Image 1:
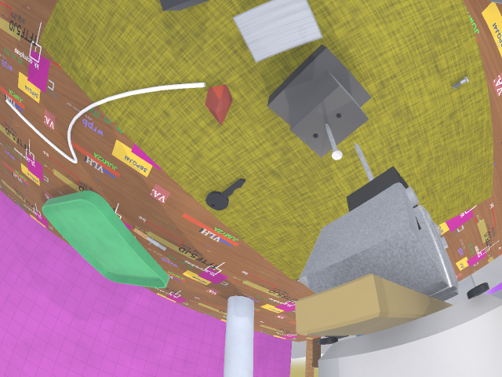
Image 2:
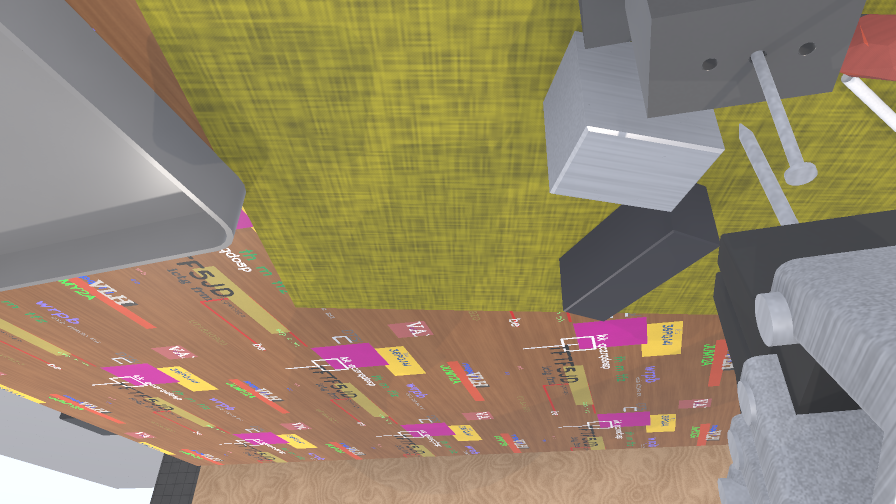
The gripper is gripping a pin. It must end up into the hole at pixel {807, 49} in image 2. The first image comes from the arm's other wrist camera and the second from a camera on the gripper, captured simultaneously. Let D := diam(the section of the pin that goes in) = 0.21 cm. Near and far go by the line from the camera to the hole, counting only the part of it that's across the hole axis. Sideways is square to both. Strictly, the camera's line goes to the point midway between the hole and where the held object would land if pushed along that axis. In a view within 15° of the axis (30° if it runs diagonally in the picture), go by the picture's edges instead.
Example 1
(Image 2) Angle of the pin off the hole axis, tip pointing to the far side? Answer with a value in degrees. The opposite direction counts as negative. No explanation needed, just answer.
7.1
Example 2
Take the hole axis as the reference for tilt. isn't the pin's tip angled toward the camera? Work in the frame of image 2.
no
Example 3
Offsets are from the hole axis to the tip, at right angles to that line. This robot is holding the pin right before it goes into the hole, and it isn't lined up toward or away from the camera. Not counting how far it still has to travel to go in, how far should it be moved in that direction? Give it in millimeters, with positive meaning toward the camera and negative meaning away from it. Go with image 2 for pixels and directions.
-11.6 mm
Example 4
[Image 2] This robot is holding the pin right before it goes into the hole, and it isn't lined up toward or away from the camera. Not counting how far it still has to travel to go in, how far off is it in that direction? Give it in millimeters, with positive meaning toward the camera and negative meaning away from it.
+11.6 mm
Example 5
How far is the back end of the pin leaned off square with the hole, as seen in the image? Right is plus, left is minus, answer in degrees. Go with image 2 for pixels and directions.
5.8°
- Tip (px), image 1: (355, 142)
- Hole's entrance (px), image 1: (315, 135)
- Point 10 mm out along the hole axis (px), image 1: (317, 145)
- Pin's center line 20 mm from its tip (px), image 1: (369, 174)
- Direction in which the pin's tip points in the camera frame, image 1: [0.03, -0.74, 0.67]
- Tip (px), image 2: (740, 124)
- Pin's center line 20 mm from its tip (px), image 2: (782, 210)
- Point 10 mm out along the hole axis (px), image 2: (823, 87)
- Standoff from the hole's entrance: 2.08 cm
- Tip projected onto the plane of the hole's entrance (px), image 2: (713, 40)
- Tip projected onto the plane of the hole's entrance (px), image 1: (345, 123)
